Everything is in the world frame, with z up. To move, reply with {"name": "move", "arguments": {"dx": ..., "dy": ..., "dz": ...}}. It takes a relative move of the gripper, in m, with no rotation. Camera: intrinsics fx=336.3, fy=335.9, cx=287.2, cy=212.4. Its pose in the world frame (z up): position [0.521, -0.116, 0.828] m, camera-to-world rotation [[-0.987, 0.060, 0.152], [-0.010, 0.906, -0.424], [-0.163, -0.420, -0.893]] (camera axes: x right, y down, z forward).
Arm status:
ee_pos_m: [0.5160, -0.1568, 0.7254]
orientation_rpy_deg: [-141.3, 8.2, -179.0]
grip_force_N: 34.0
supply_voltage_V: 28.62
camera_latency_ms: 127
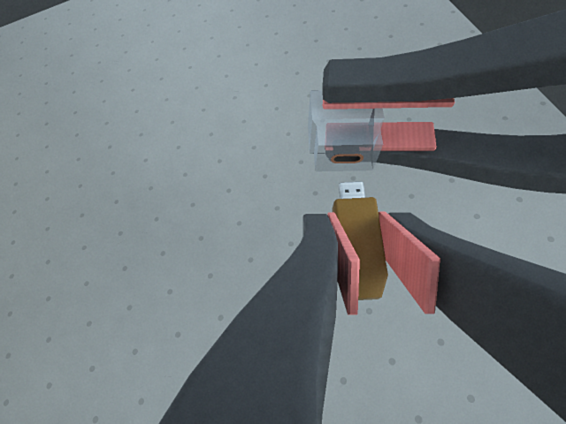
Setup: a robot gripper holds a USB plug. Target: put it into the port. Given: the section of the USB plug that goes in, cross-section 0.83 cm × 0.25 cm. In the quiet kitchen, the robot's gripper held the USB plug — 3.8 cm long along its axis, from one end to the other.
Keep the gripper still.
{"name": "move", "arguments": {"dx": 0.0000, "dy": 0.0000, "dz": 0.0000}}
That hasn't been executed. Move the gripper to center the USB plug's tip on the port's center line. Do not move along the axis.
{"name": "move", "arguments": {"dx": 0.0003, "dy": 0.0000, "dz": 0.0015}}
